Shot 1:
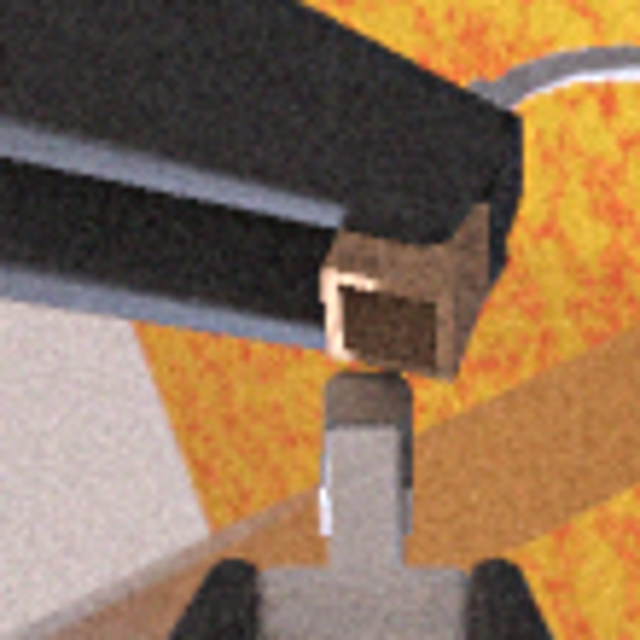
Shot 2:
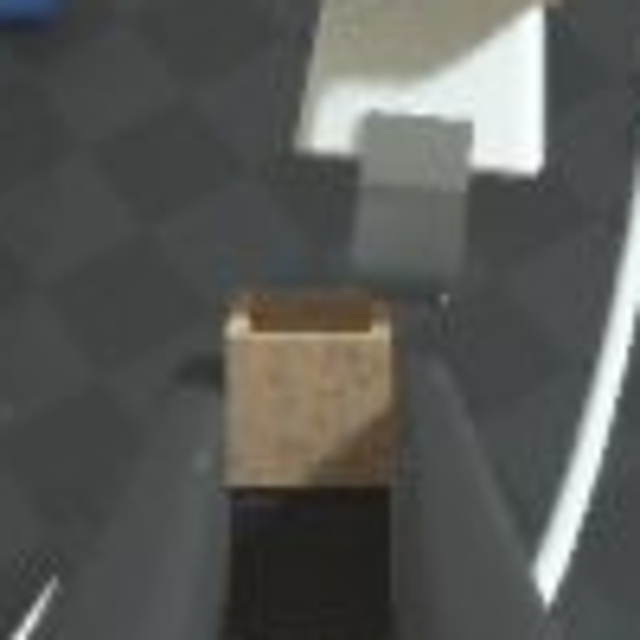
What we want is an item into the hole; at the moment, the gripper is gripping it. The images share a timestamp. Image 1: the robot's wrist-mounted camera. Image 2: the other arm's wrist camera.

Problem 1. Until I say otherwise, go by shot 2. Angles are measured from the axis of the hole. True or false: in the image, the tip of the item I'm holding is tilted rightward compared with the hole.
False
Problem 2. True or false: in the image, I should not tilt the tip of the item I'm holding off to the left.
True
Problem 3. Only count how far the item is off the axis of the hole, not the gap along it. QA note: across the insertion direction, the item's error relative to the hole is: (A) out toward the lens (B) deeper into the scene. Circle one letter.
A
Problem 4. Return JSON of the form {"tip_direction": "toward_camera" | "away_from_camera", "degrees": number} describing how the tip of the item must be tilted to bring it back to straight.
{"tip_direction": "away_from_camera", "degrees": 16.9}
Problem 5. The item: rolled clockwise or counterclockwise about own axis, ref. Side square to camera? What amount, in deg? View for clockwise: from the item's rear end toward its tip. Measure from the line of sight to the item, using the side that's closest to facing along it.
Can't tell exactly from this view: probably between 6.0° clockwise and 22.0° counterclockwise. A closer look or another angle would help.
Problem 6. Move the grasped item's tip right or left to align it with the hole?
left
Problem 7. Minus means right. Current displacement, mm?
-7 mm
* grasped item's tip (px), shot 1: (368, 384)
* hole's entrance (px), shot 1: (388, 327)
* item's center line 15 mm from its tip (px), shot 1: (366, 535)
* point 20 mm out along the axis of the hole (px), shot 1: (312, 512)
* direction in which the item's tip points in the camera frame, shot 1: [0.00, -0.80, 0.59]
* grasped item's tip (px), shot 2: (402, 302)
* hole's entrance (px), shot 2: (310, 314)
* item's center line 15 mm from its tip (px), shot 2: (424, 89)
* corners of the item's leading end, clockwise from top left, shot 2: (367, 298), (437, 305), (437, 306), (369, 299)
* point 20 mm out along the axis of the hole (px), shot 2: (308, 33)
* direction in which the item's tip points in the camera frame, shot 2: [-0.10, 0.99, -0.09]
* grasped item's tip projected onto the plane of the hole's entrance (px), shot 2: (402, 320)
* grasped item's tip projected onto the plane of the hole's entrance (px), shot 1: (373, 373)
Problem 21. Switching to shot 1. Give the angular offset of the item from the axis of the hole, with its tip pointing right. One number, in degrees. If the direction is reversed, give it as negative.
-17.8
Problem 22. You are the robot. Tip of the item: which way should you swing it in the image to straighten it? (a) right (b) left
a
